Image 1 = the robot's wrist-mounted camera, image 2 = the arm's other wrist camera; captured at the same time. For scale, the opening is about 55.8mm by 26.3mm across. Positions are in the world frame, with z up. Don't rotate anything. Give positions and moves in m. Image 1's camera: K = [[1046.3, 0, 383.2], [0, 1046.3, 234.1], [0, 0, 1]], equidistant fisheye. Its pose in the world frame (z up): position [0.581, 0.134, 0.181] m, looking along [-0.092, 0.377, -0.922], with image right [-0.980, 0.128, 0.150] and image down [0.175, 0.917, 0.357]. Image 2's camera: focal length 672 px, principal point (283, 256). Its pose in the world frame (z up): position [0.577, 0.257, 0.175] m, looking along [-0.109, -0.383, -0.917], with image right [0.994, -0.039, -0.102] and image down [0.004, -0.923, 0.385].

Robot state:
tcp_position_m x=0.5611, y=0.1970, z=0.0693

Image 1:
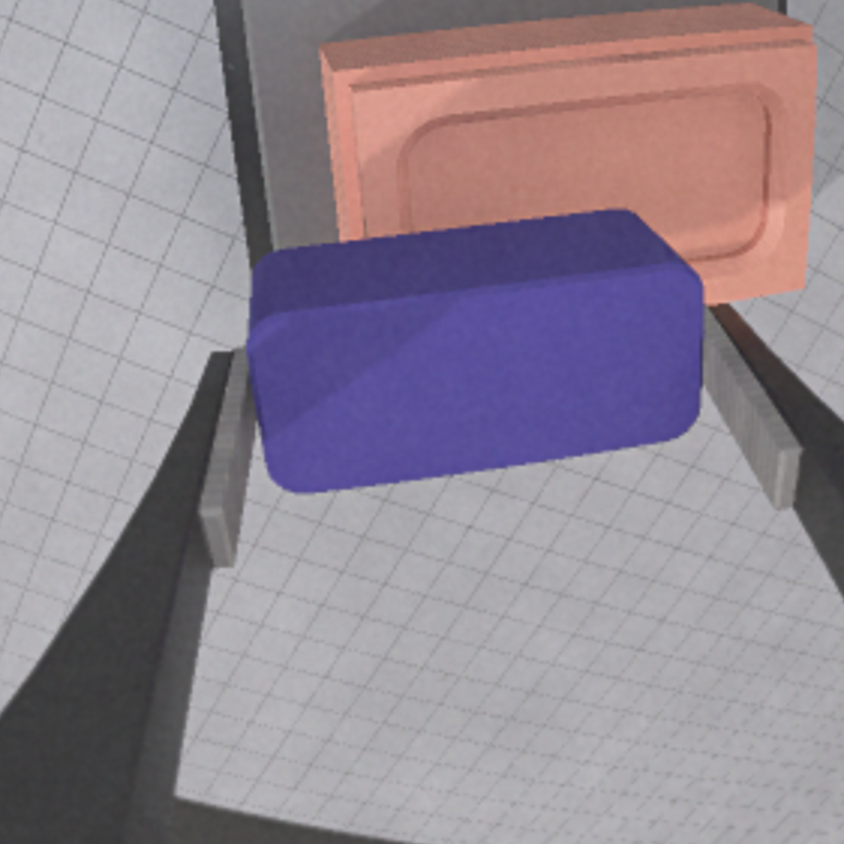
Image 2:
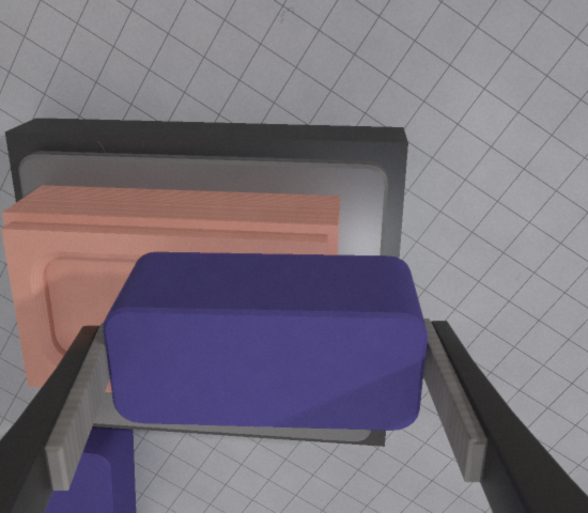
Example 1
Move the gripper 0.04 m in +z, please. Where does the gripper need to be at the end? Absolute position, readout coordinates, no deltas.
x=0.5611, y=0.1970, z=0.1093
